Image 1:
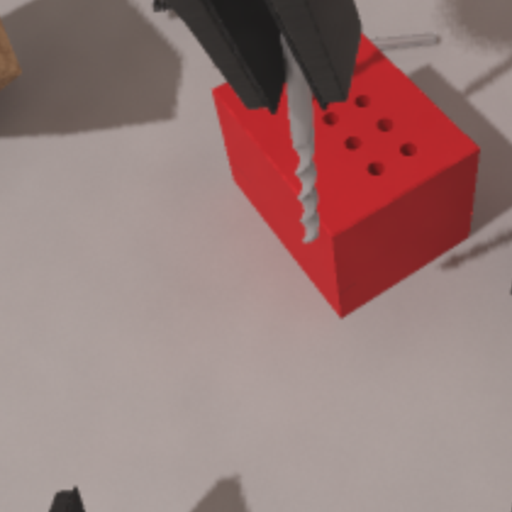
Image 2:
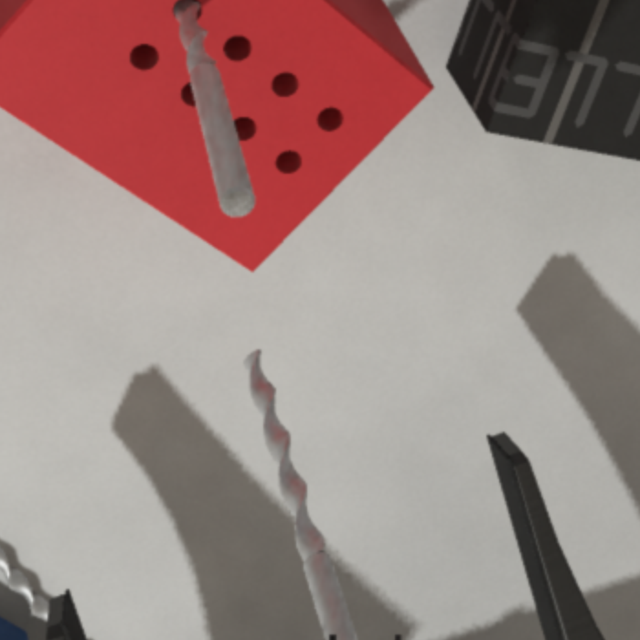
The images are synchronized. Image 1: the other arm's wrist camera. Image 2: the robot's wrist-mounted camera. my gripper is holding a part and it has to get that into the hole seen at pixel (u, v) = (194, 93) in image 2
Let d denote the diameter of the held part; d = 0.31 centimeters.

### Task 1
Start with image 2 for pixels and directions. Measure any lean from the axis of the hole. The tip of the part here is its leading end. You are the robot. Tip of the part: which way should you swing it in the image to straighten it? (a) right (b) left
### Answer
a

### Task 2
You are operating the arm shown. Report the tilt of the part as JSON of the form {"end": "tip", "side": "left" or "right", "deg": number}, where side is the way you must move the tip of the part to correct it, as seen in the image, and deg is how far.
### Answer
{"end": "tip", "side": "right", "deg": 3}

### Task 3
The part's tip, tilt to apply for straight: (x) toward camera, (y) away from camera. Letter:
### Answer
y

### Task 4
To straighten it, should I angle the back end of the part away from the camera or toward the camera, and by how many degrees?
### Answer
Toward the camera, 8 degrees

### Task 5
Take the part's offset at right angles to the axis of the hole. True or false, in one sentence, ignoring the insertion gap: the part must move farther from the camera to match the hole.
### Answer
False, it must not move farther from the camera.

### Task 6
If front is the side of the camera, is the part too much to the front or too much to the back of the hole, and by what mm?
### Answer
Too much to the back, 33 mm.

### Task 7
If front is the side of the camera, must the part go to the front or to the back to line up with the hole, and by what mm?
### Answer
To the front, 33 mm.
